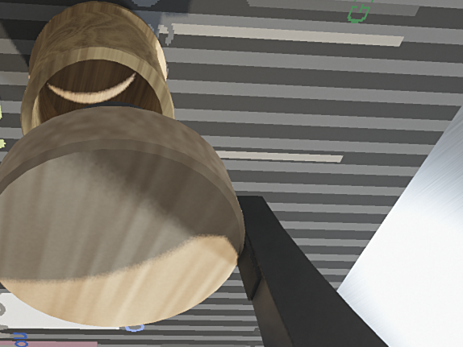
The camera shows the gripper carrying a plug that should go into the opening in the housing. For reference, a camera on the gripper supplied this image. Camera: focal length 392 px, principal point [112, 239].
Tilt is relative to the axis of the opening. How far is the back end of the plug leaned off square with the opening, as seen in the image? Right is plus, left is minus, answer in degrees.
-2°

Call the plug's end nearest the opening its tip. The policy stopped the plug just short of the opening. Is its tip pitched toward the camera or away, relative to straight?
Its tip is pitched toward the camera.

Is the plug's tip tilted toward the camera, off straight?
Yes.

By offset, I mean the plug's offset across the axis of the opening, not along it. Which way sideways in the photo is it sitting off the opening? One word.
right

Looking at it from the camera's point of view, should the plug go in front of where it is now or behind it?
front

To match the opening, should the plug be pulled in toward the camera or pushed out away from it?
Pulled in
